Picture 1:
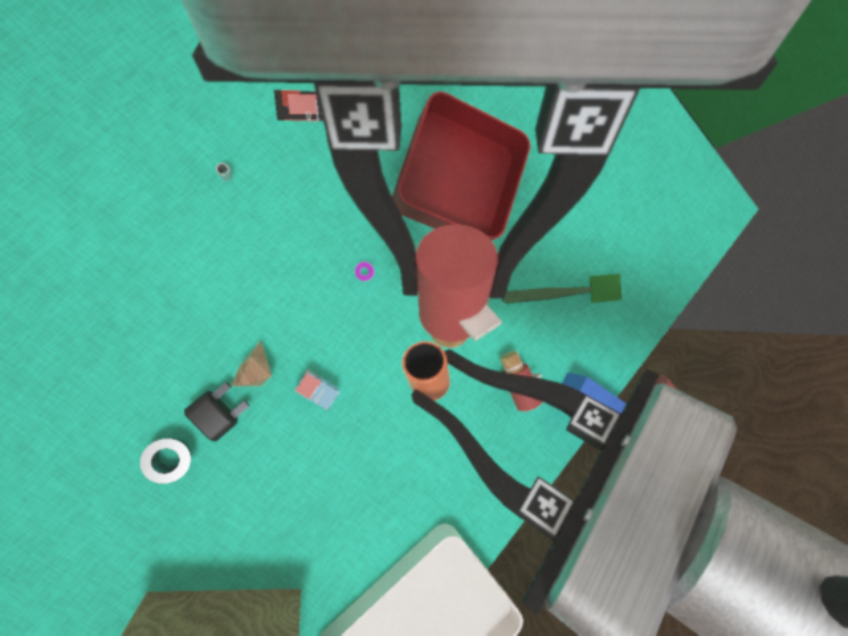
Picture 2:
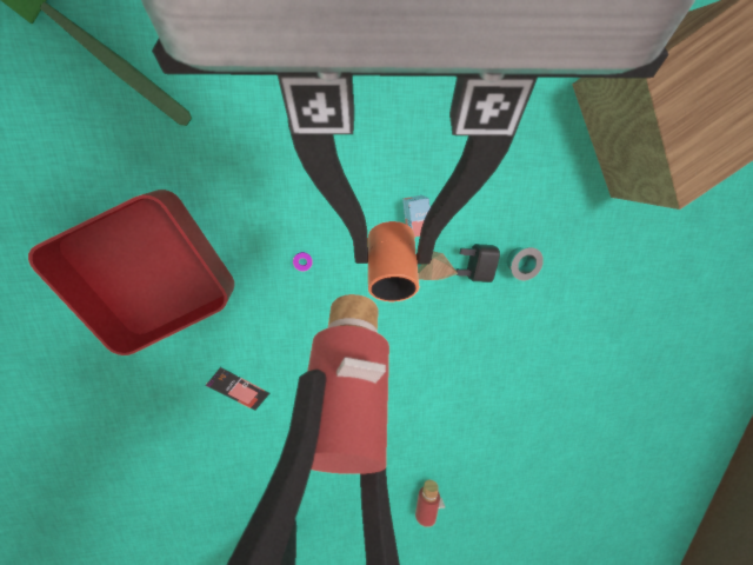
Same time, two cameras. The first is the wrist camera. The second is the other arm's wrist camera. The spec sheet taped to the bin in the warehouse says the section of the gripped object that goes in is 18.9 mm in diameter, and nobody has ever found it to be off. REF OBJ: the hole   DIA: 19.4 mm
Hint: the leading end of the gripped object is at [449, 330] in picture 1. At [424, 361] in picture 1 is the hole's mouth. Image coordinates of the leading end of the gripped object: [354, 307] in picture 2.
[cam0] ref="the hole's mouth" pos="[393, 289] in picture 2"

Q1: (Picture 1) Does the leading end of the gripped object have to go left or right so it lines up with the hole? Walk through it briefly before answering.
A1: Tip at [449, 330], hole at [424, 361]
Gap along the axis ≈ 11.3 mm
Pushed straight in, it lands at [450, 340]
Its miss has a component of 30.3 px right
Scale that way ≈ 2.04 px/mm
Offset = 30.3 / 2.04 = 14.9 mm
So: Left
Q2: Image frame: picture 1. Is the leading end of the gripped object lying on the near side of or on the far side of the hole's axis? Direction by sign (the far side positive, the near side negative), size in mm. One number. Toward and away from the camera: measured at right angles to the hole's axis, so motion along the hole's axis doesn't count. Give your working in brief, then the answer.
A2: Picture 1: tip at [449, 330], hole at [424, 361]
Picture 2: tip at [354, 307], hole at [393, 289]
Let g be the gap along the axis, d the offset away from picture 1's camera, and s the offset to the right in picture 1
s ≈ 14.9 mm
In picture 1 it looks 10.5 mm out along the axis: 0.41 g + 0.91 d - 0.08 s = 10.5
In picture 2 it looks 6.6 mm out along the axis: 0.85 g + 0.36 d - 0.39 s = 6.6
Solving: g = 11.3 mm, d = 7.7 mm
So: 7.7
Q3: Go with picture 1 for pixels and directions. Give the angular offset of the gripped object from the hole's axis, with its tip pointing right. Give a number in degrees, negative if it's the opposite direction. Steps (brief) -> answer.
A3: Tip at [449, 330]
50 mm back along its center line: [455, 267]
If it were straight, that would be at [441, 267]
The difference has a component of 14.0 px right
At about 2.75 px/mm, that's 14.0 / 2.75 = 5.1 mm
Its back end leans asin(5.1 / 50) = 6° that way, so its tip points left
So: -6
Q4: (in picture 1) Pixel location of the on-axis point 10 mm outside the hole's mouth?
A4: [421, 352]
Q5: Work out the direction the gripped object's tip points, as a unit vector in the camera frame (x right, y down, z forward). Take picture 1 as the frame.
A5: [0.01, 0.48, 0.87]
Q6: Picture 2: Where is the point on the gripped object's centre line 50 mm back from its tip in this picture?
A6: [341, 440]
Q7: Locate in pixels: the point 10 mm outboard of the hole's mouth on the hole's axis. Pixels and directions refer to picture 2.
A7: [394, 309]
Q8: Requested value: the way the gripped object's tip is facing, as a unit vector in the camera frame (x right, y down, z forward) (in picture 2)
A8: [0.04, -0.79, 0.62]
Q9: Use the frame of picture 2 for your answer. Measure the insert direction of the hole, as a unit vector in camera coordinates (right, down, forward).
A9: [-0.01, -0.84, 0.55]
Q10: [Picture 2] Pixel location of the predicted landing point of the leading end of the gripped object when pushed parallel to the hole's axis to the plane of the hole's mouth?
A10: [355, 283]
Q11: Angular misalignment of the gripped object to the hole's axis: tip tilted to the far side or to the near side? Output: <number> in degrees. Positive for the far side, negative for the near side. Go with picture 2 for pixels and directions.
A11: 5
